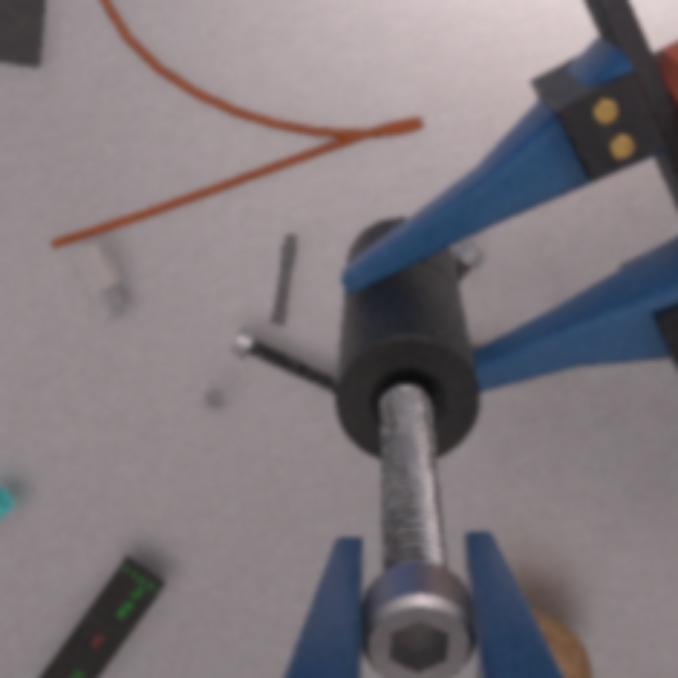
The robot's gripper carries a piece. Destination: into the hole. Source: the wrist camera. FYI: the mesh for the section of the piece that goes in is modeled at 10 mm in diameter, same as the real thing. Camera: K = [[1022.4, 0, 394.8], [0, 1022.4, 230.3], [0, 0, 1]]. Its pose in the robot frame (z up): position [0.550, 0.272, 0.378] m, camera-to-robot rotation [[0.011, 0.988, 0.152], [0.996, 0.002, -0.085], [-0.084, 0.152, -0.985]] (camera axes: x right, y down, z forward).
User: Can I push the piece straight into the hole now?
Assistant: No. Move the piece 1 mm right. Then guide it straight in.

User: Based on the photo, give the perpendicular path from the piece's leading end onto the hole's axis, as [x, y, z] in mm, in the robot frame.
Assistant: [-0.1, 0.5, 0.0]

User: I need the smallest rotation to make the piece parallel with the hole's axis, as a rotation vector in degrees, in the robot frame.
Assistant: [0, 0, 0]

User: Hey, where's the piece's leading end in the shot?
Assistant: (405, 407)

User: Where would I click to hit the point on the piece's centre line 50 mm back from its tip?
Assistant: (415, 576)

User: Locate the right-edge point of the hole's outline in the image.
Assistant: (436, 401)

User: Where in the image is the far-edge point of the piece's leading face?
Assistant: (406, 428)

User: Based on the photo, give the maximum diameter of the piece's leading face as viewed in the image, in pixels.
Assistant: 49 px

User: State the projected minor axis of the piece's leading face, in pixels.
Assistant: 43 px

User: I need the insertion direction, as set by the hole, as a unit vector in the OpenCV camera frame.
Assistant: [-0.02, -0.33, 0.94]

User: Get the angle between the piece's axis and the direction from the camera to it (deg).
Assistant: 30°

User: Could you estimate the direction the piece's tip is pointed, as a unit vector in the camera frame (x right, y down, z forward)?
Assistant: [-0.02, -0.34, 0.94]

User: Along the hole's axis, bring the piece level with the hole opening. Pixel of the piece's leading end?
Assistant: (405, 403)
